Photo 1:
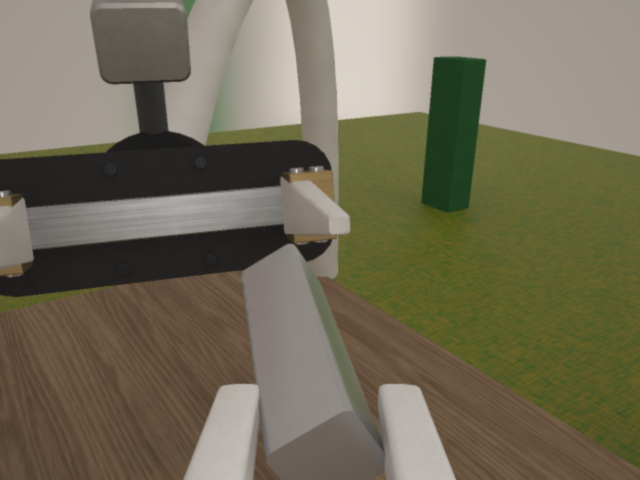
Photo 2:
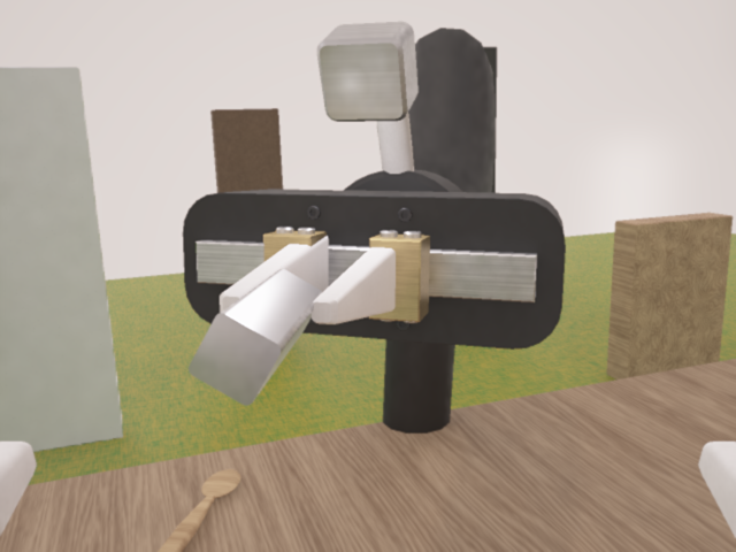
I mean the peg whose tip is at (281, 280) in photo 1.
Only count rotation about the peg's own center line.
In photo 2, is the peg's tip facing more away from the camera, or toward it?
toward

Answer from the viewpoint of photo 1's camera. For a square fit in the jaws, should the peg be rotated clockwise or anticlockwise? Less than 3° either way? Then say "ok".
clockwise

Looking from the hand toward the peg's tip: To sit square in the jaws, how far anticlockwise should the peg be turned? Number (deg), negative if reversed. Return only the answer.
-30

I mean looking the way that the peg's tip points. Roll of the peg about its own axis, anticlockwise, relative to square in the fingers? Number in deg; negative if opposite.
30

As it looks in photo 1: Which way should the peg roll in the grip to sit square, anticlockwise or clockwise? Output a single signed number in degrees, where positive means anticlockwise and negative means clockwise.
-30
